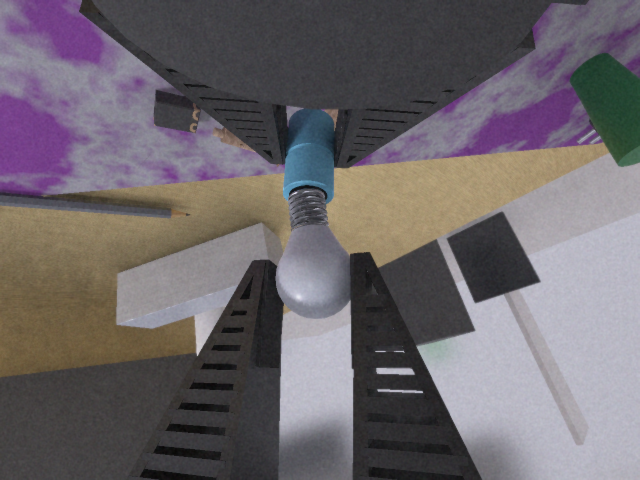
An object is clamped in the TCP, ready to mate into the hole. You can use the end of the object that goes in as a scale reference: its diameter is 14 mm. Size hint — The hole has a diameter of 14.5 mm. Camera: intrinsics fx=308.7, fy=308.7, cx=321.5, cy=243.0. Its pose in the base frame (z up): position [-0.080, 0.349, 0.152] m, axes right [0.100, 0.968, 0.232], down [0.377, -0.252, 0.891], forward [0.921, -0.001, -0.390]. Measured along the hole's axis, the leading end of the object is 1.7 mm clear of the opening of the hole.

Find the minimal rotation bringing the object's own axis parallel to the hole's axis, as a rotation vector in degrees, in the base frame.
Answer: [8, -5, -1]
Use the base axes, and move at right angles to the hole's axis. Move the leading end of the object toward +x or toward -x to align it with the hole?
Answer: +x
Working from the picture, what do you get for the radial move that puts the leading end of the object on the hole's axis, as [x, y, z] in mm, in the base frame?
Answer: [2.1, 0.4, 0.1]
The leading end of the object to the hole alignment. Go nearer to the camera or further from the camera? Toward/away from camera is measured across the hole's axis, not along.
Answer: Further
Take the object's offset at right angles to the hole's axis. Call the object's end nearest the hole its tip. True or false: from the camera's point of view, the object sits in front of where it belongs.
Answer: True
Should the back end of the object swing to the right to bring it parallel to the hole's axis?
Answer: No
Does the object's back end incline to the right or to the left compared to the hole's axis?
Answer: Right
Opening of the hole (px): [308, 195]
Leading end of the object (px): [306, 196]
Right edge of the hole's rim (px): [327, 196]
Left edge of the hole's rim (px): [289, 194]
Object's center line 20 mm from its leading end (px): [312, 248]
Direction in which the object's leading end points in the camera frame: [-0.13, -0.94, 0.31]
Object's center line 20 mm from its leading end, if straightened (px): [303, 247]
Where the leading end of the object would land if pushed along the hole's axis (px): [306, 192]
